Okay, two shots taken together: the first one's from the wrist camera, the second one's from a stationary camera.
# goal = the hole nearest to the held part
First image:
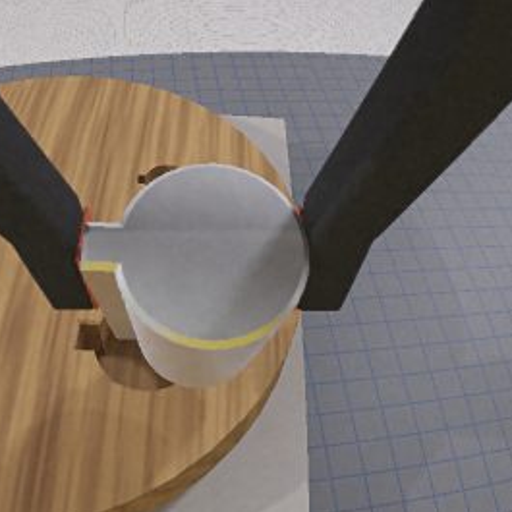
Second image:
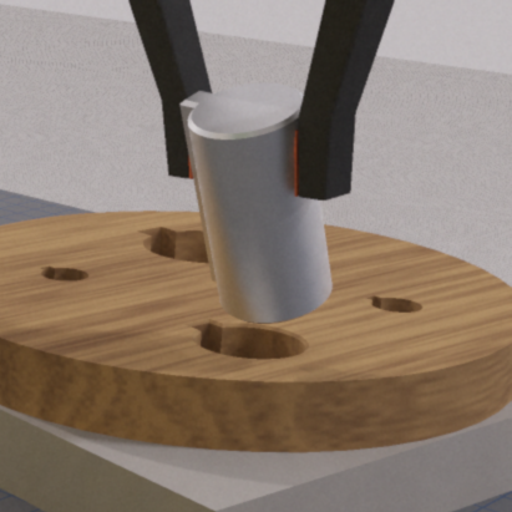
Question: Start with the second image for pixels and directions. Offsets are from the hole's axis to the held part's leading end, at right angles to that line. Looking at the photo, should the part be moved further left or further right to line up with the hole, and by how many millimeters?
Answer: Further left, 6.6 mm
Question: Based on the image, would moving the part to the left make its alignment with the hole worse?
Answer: No
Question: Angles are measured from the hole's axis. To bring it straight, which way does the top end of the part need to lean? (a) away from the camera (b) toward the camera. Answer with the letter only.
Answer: a
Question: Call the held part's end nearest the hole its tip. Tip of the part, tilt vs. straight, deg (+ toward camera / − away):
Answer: -16°
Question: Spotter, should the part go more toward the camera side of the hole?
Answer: No
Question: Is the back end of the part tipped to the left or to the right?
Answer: left
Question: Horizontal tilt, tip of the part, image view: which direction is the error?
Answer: Right
